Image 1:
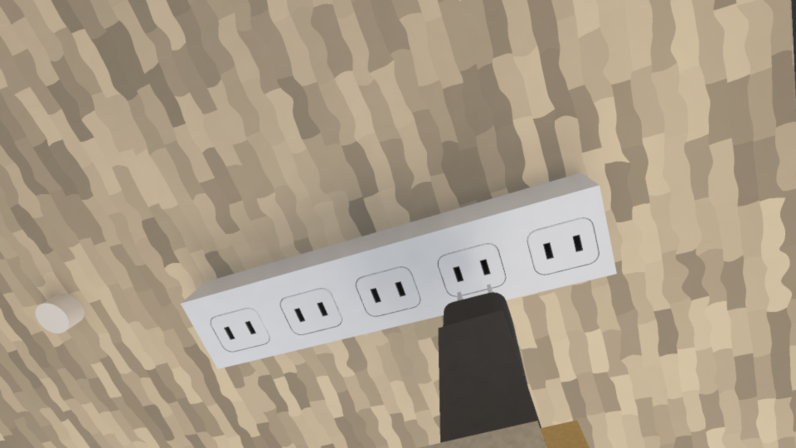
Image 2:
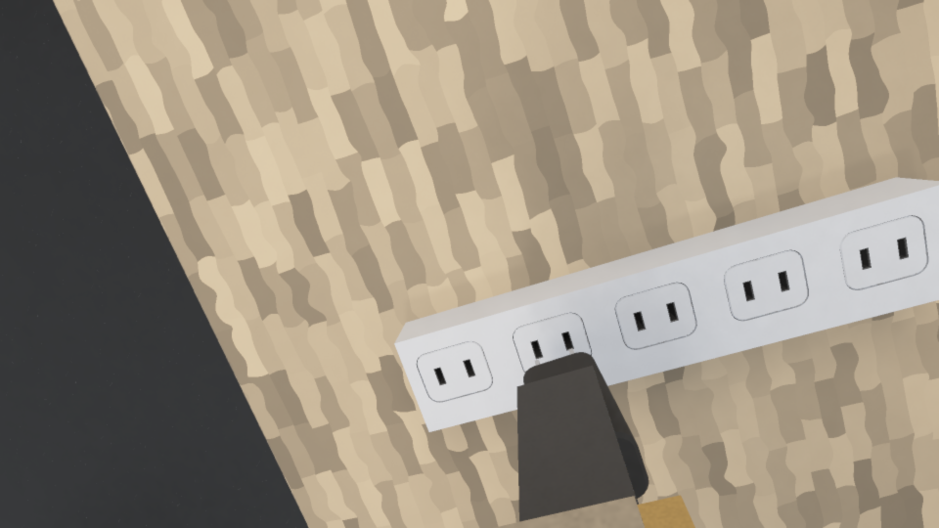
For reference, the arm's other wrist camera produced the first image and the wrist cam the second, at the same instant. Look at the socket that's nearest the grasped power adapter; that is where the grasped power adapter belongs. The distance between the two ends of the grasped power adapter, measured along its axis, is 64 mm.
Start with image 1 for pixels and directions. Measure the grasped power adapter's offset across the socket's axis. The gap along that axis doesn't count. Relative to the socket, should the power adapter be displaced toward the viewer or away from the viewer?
Toward the viewer
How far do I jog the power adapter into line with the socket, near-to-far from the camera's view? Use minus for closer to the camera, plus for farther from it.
-1.8 mm
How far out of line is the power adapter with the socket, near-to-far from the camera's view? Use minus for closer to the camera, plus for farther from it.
+1.8 mm
